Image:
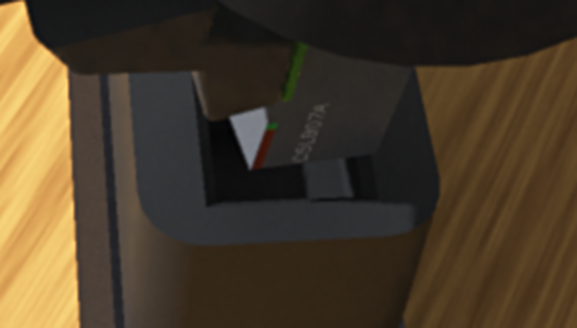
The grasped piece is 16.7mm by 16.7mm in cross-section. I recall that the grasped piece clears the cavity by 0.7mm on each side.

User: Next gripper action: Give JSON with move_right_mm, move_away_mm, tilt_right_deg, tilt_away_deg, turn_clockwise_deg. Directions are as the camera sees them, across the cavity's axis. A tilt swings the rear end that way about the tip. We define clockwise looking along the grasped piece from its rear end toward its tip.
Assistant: {"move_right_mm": -0.6, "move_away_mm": -1.0, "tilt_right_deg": -7, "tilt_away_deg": -6, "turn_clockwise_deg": 11}

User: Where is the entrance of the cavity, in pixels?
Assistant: (282, 131)

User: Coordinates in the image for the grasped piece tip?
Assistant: (291, 110)

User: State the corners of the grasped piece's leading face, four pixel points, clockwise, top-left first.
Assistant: (209, 65), (329, 54), (374, 155), (249, 170)

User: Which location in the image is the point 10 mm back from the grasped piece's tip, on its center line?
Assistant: (311, 56)

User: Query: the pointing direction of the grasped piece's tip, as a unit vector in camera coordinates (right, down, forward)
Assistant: [-0.26, 0.71, 0.65]

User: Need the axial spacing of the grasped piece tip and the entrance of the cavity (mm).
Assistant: 3
